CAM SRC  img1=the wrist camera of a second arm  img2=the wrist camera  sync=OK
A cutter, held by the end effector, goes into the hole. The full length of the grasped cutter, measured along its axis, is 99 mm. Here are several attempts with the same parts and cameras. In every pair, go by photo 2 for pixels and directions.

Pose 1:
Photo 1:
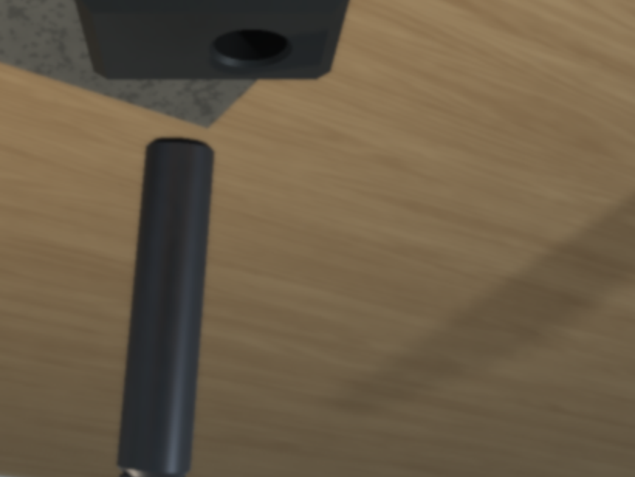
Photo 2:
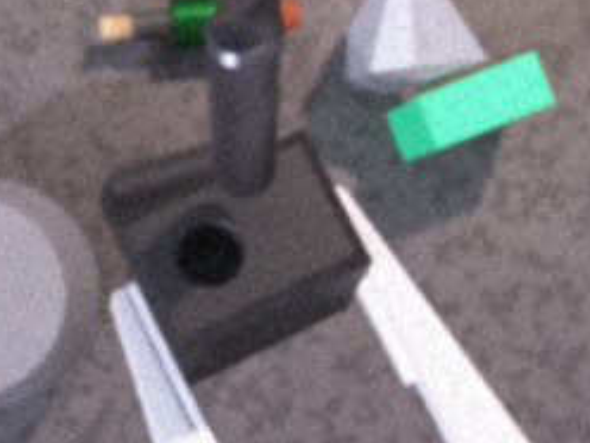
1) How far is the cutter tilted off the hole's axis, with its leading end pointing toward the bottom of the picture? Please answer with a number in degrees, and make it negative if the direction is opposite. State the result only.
10
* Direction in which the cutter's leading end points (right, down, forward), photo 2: [0.01, 0.34, 0.94]

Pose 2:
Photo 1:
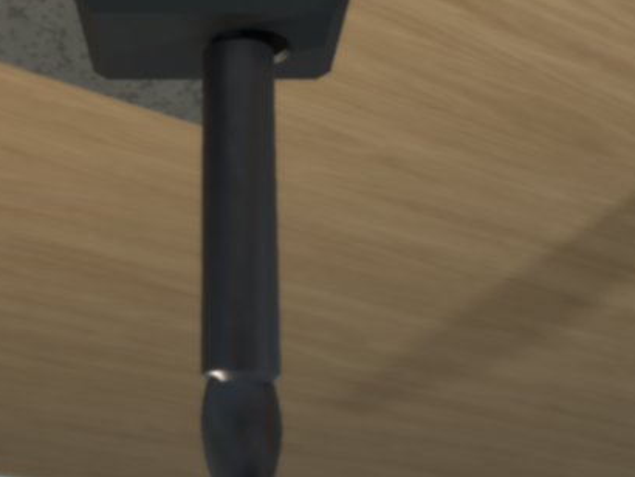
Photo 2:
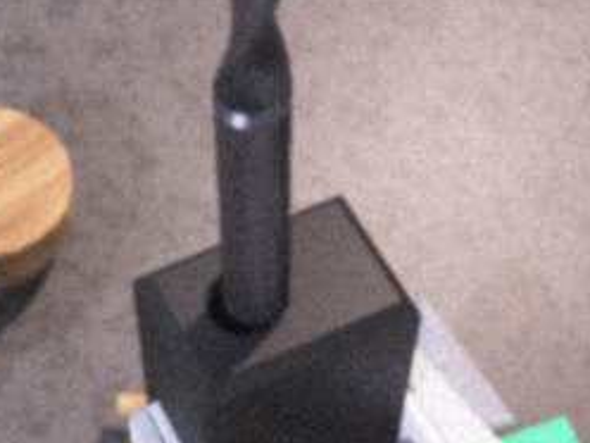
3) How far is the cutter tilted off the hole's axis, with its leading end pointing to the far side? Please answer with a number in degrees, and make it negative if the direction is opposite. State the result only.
-2
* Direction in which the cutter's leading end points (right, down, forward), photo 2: [0.03, 0.59, 0.81]

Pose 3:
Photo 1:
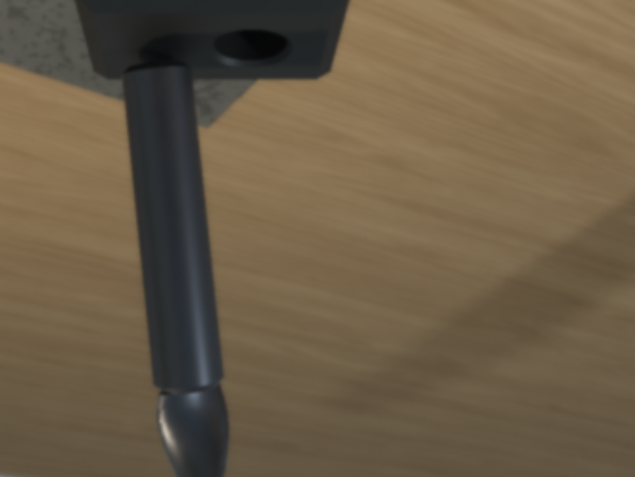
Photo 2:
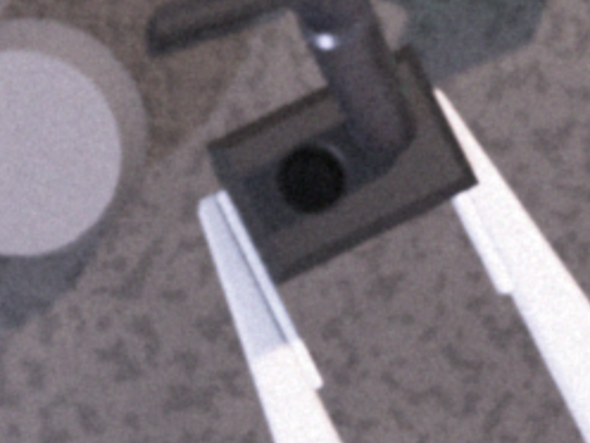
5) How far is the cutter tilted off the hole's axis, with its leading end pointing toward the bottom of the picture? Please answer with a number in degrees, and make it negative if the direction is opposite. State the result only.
14
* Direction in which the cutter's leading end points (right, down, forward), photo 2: [0.25, 0.26, 0.93]

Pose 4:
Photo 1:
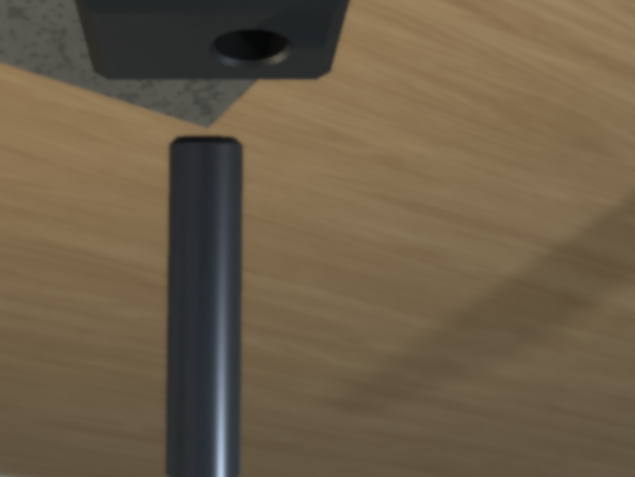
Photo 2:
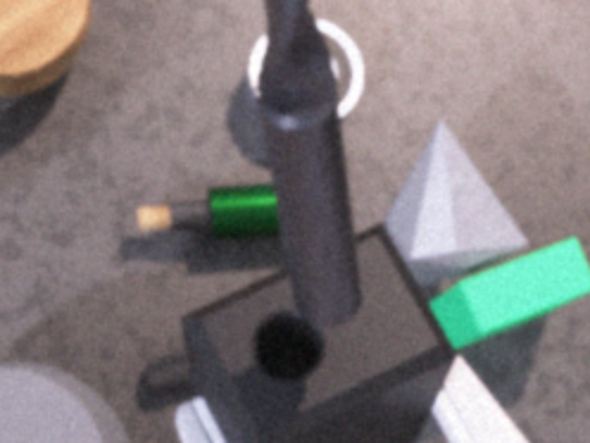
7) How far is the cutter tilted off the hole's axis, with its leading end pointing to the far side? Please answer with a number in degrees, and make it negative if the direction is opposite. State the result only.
-16
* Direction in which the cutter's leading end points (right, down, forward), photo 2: [0.14, 0.60, 0.79]

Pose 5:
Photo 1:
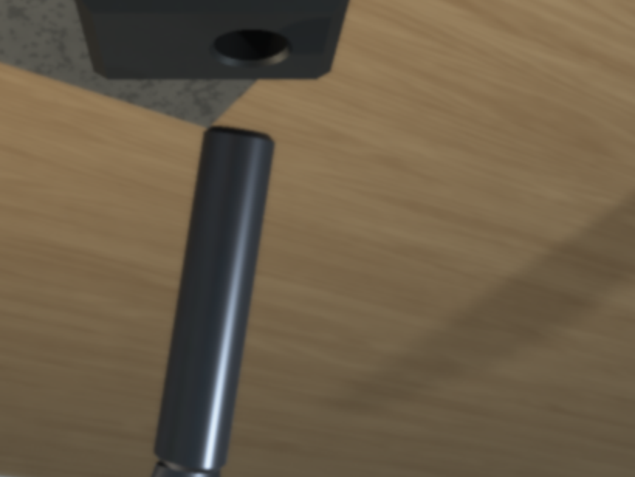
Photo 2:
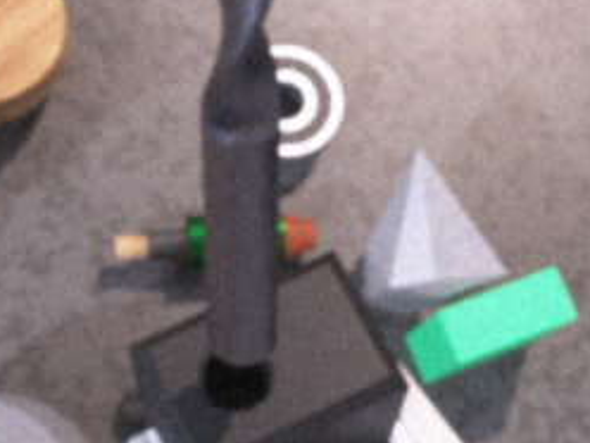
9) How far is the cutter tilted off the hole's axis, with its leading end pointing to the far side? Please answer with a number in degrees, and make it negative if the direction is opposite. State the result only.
-20
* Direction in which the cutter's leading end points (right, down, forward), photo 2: [0.01, 0.67, 0.75]

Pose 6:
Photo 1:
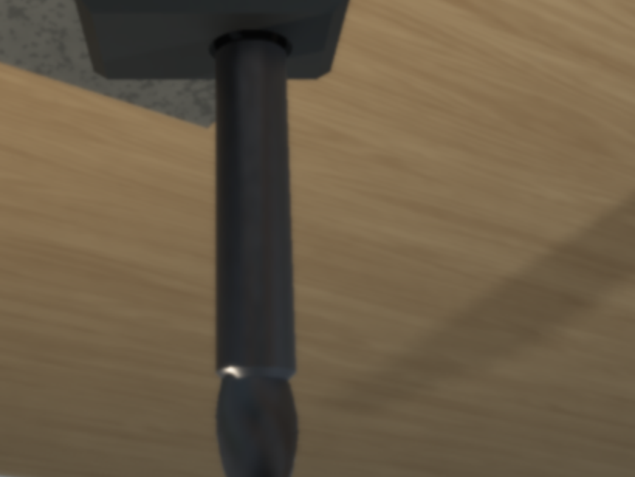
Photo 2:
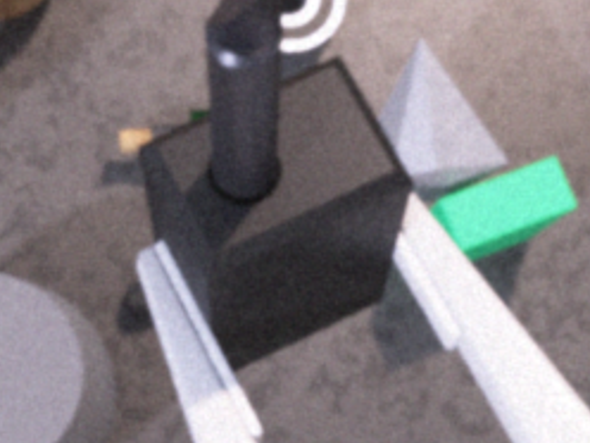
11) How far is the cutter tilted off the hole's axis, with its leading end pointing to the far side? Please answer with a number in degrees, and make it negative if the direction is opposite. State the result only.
0
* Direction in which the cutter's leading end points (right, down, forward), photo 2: [0.01, 0.34, 0.94]
